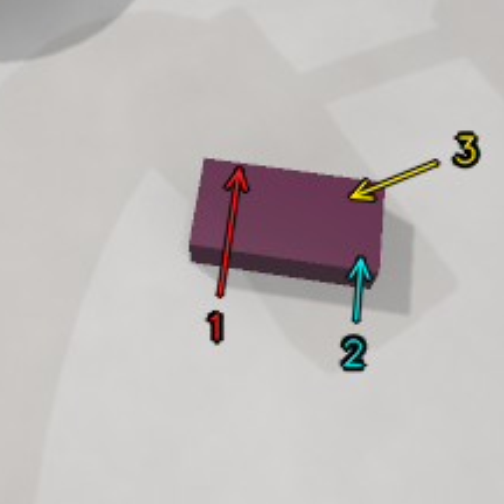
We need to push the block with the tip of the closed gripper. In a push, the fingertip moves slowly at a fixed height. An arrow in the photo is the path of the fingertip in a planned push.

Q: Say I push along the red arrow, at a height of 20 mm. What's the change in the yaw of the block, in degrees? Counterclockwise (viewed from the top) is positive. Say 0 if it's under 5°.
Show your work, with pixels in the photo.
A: The push goes from (220, 294) to (239, 170).
In the photo, it goes mostly up.
The center of mass is at (286, 223). Projected to the push's height, it's at (287, 218).
The push's line passes left of the center of mass.
Pushing up, left of the center of mass, turns it clockwise.
Answer: -48
